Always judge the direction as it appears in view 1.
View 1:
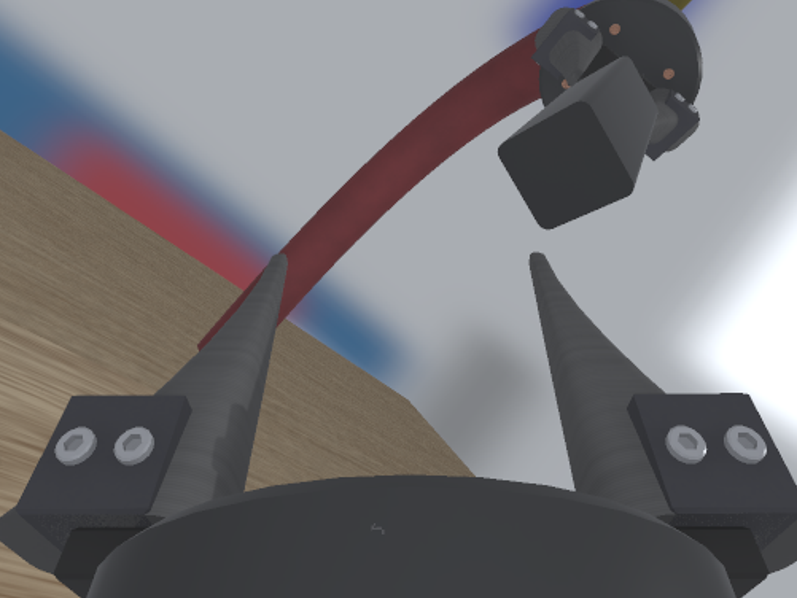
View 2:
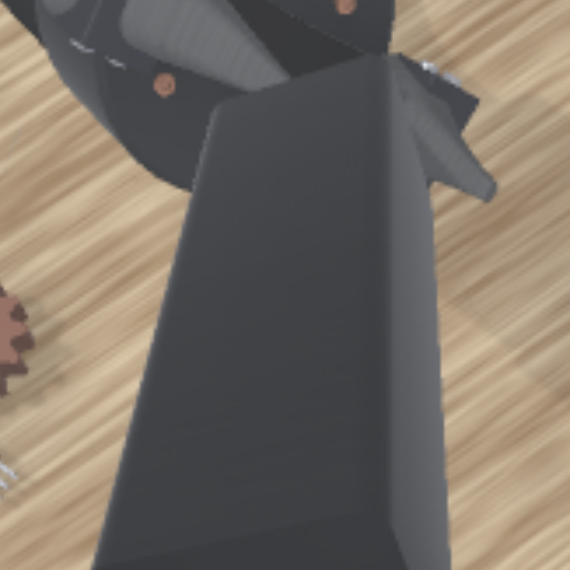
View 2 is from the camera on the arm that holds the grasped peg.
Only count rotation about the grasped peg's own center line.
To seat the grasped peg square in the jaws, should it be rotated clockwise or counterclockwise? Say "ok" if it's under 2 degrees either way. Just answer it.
counterclockwise

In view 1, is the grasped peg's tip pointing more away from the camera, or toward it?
toward
